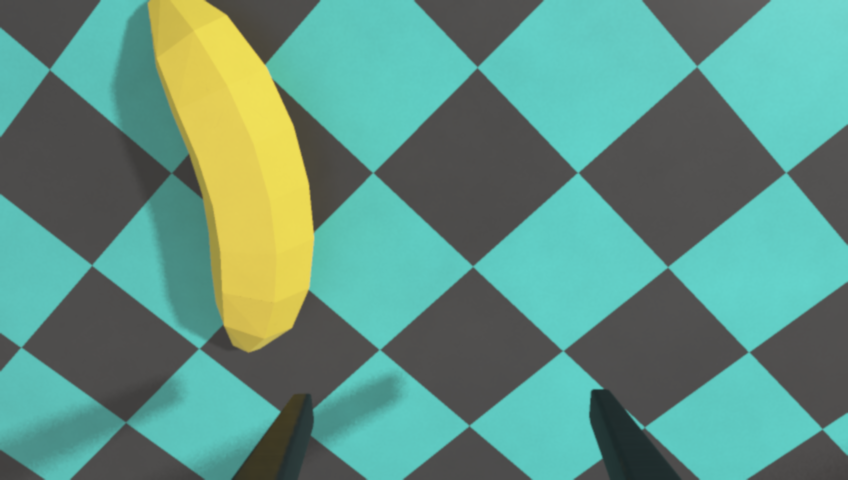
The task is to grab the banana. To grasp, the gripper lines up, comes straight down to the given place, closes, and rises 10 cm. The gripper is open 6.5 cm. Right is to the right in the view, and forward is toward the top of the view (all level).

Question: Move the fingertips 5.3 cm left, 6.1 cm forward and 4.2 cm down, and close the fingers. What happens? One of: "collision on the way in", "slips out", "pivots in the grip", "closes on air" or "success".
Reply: success
